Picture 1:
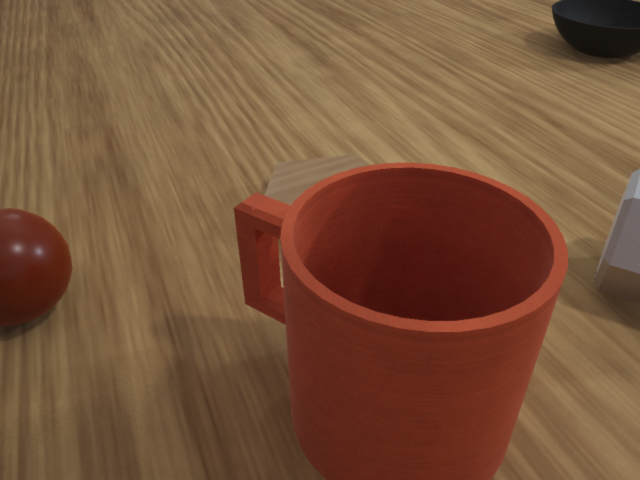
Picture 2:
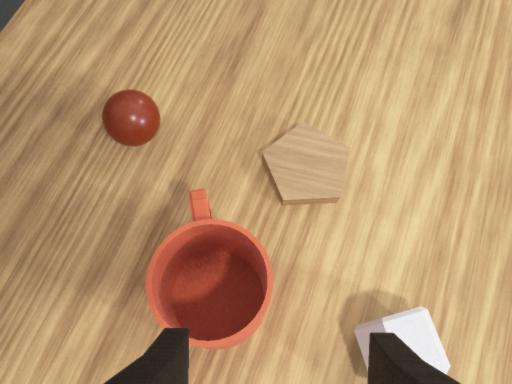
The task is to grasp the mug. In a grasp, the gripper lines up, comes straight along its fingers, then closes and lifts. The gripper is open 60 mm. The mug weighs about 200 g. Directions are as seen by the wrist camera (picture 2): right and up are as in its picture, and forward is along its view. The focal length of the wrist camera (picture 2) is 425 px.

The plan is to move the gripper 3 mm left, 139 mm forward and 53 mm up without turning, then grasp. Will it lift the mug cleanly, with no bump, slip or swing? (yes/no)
no

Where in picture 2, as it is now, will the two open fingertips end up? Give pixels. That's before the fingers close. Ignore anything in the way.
(217, 197) and (308, 199)

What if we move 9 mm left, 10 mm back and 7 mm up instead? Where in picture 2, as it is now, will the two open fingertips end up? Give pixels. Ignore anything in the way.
(156, 351) and (349, 355)

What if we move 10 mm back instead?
(184, 373) and (377, 377)

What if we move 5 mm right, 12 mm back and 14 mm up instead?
(199, 331) and (395, 335)
